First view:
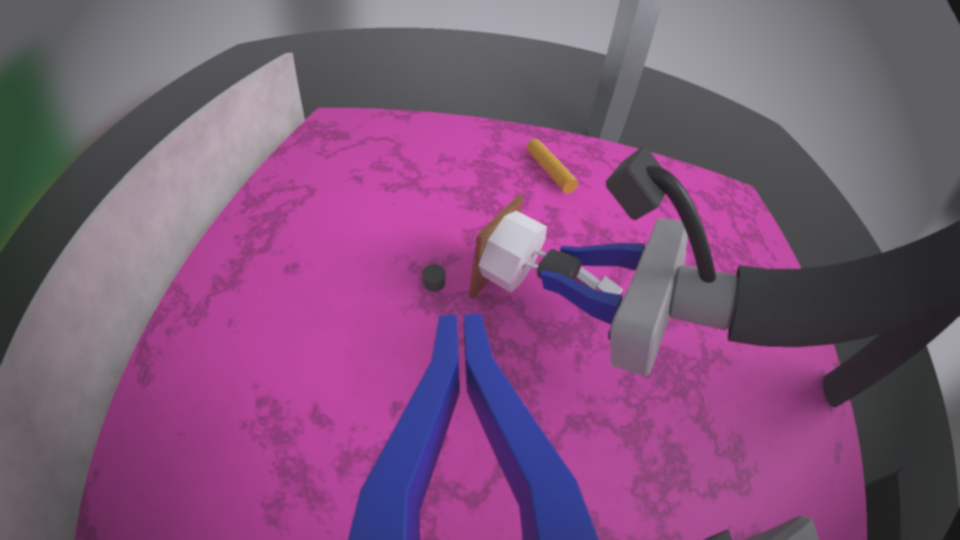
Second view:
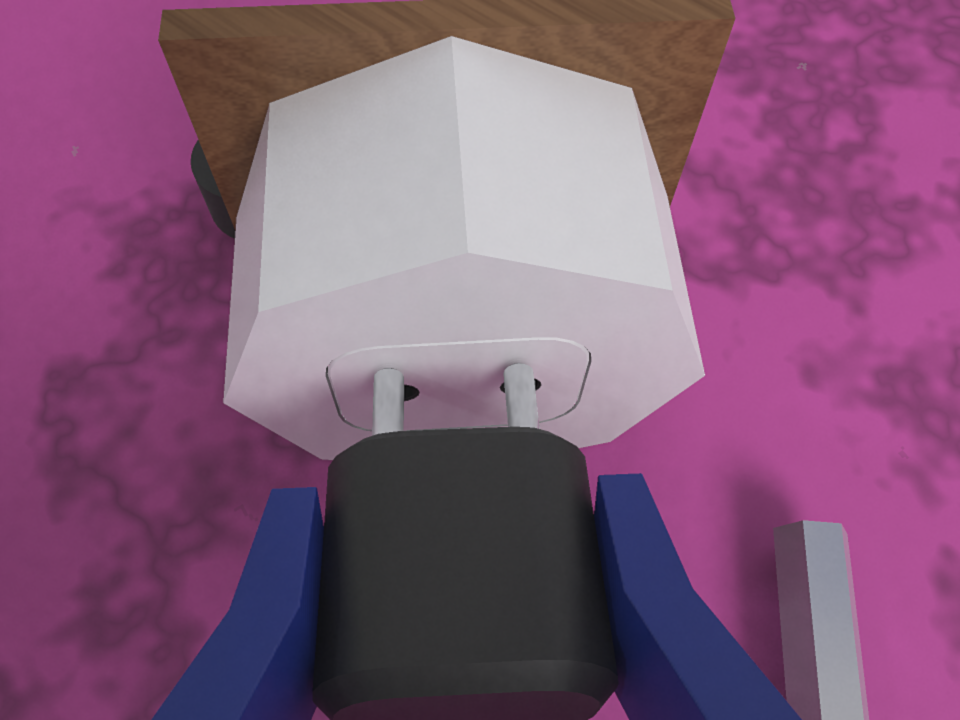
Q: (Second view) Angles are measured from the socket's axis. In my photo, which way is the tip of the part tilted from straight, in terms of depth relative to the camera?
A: Away from the camera
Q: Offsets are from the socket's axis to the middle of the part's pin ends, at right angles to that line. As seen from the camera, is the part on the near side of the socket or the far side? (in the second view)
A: near
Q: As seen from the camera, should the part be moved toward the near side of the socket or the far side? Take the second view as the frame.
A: far
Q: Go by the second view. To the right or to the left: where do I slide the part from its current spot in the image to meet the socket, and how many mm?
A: To the right, 0.7 mm
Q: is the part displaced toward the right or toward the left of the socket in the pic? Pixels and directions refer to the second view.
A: toward the left
